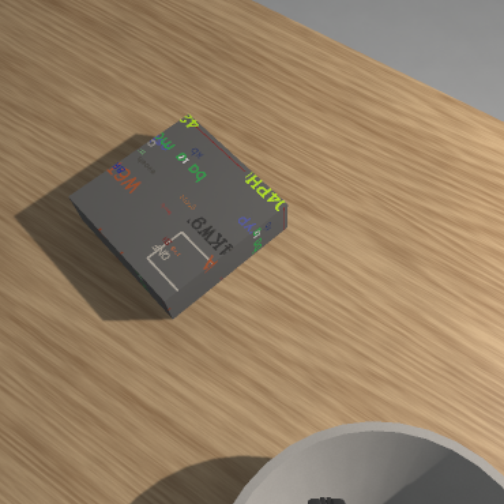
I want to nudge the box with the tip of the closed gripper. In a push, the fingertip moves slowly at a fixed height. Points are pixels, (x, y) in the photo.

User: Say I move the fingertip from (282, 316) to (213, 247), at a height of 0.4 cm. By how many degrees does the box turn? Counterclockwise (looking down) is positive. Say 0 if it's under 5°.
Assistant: 0
